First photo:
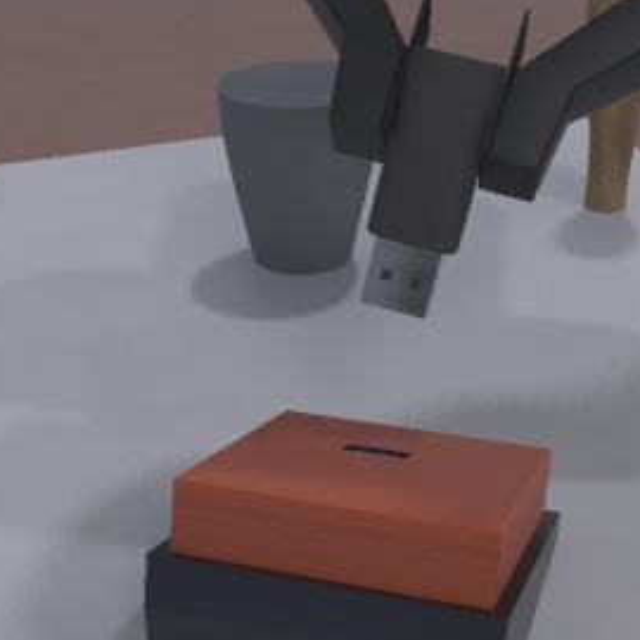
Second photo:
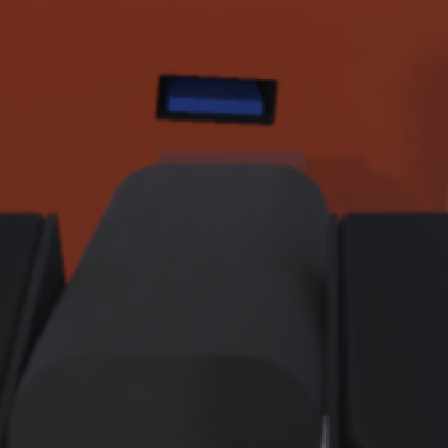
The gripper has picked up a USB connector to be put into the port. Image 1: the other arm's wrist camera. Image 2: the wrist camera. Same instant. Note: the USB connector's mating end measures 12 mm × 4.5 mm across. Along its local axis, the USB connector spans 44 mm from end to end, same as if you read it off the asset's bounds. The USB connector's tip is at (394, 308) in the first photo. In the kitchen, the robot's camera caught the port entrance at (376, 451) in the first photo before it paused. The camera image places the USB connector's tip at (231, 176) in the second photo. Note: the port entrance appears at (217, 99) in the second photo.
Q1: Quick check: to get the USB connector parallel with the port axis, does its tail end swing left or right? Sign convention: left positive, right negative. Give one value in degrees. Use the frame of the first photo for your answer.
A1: +9

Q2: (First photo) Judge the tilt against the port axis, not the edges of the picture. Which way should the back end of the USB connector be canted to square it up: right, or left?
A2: It should be canted left.

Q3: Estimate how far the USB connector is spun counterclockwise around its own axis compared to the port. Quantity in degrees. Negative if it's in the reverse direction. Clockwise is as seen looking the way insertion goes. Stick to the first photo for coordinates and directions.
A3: +5

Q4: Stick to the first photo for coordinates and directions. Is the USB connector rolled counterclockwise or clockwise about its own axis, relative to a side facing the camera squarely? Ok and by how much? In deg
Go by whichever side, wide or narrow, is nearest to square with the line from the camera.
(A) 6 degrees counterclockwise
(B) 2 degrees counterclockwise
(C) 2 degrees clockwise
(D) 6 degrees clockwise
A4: D

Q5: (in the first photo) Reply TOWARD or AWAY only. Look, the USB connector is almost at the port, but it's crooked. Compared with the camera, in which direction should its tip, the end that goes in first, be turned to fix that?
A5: TOWARD

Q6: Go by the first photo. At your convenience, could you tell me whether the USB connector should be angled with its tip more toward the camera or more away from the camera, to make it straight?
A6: Toward

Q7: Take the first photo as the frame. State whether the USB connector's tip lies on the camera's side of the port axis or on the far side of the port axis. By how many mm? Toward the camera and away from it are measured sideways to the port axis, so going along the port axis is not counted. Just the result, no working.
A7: camera's side, 1.2 mm

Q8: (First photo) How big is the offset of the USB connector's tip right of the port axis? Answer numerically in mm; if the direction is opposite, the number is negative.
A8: +0.5
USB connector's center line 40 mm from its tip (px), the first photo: (454, 77)
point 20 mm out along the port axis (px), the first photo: (387, 344)
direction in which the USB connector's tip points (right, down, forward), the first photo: [-0.22, 0.91, 0.35]
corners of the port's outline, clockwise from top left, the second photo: (158, 73), (279, 79), (274, 125), (154, 120)
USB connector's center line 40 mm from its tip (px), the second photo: (172, 413)
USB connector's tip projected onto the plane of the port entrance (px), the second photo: (210, 89)
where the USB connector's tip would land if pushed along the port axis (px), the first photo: (379, 453)
